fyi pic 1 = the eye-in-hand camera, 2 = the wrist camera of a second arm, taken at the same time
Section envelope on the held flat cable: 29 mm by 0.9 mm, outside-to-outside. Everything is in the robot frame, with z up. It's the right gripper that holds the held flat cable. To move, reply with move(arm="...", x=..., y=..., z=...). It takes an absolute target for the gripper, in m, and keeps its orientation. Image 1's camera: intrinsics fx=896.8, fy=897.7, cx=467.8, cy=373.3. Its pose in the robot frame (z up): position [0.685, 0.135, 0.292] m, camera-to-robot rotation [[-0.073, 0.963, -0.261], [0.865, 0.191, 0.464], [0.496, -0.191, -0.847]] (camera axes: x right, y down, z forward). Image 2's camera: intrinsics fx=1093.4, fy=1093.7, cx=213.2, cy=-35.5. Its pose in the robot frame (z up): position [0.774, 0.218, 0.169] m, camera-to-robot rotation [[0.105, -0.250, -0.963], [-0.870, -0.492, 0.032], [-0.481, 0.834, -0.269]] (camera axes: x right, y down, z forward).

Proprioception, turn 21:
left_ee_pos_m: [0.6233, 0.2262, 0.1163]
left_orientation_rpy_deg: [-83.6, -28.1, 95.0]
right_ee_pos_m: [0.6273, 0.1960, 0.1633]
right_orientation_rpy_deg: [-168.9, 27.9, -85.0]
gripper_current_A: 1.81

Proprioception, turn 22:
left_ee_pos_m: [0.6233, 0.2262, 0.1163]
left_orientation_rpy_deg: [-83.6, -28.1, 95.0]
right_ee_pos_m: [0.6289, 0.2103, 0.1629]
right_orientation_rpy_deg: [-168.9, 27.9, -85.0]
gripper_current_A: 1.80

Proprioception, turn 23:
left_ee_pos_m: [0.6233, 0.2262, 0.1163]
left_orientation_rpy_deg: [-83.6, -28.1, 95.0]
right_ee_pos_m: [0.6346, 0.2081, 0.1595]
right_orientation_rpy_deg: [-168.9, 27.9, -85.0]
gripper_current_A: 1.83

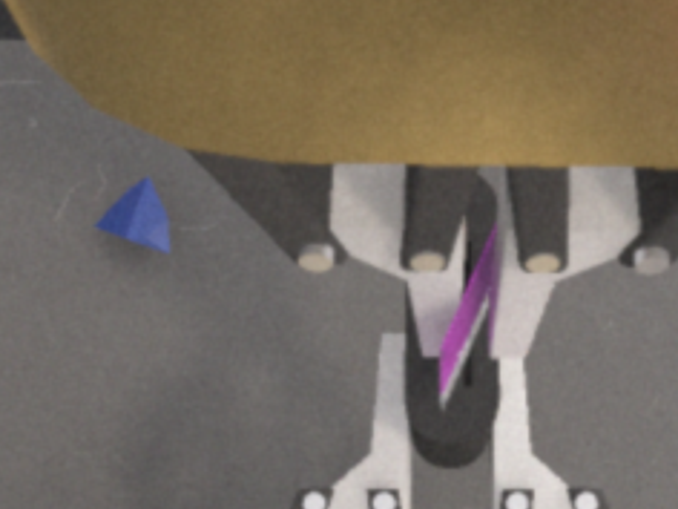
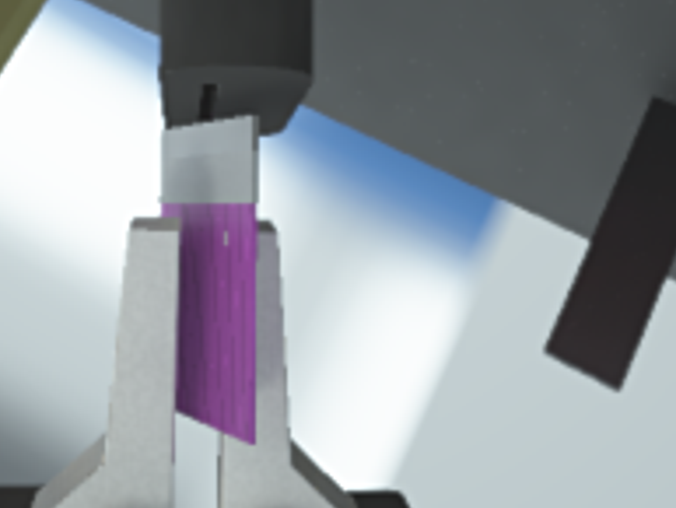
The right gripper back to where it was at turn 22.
move(arm="right", x=0.6289, y=0.2103, z=0.1629)
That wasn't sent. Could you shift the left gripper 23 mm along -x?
move(arm="left", x=0.6003, y=0.2262, z=0.1163)
